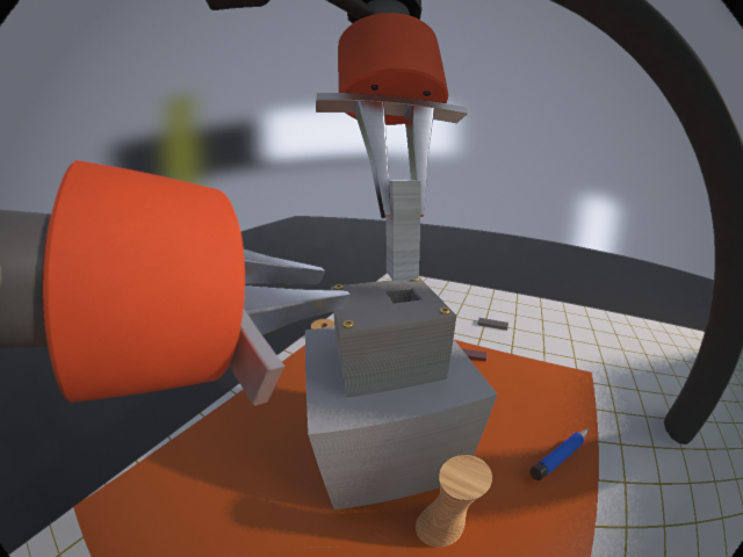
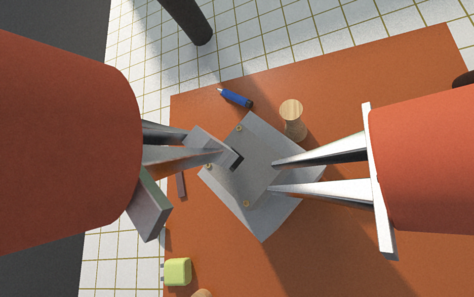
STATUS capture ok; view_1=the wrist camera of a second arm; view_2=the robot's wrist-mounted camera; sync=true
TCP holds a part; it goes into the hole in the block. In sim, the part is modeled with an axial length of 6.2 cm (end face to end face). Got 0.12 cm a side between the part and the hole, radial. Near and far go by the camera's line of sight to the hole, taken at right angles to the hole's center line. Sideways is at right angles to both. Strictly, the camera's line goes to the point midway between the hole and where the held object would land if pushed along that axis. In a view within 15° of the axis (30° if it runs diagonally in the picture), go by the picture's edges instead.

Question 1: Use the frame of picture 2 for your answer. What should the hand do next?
Move the part 1.1 mm to the far side. Then push it straight in.
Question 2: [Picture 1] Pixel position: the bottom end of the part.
(402,275)
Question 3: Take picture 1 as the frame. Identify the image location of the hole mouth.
(403,294)
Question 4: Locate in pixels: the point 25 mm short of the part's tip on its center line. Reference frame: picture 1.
(402,238)
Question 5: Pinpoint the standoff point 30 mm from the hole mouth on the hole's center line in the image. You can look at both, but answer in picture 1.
(403,252)
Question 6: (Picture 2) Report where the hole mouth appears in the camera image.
(232,159)
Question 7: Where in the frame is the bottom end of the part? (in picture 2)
(228,157)
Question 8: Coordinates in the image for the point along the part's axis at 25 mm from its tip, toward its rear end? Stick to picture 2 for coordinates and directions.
(217,151)
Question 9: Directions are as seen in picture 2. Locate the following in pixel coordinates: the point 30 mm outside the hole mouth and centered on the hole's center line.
(220,153)
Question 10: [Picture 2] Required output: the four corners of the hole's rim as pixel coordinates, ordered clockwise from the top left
(231,147), (244,158), (232,172), (220,161)
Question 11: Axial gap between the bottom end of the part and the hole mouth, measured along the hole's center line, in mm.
14.5 mm
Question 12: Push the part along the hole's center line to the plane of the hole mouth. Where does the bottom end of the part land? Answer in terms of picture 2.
(233,159)
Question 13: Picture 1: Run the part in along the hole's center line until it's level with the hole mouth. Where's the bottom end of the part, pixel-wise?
(401,295)
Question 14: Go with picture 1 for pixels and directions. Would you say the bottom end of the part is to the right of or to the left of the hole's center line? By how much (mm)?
Left, 0.8 mm
